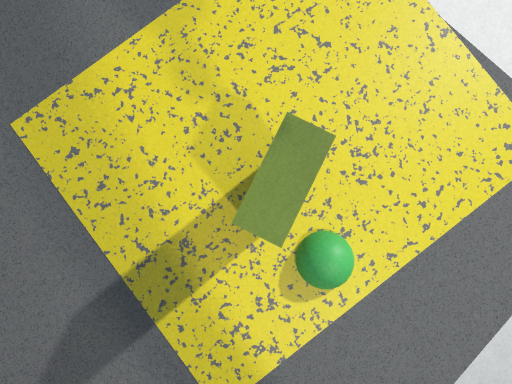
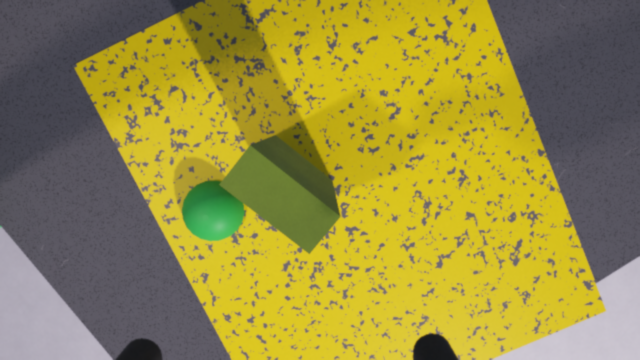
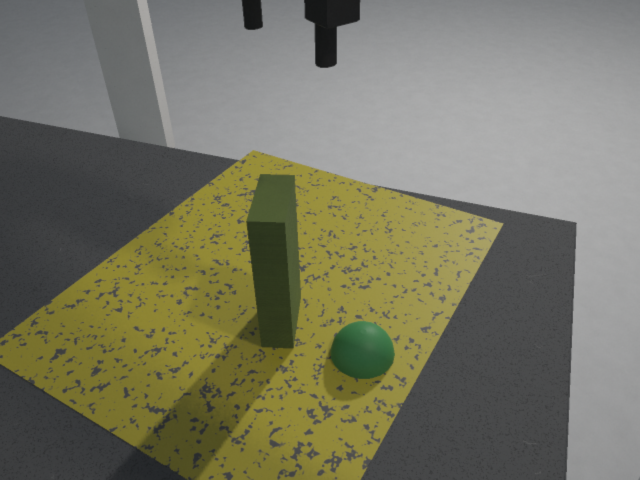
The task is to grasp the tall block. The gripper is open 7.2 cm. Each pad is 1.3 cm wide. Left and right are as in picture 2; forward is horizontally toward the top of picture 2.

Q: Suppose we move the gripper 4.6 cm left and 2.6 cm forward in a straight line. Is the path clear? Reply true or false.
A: true
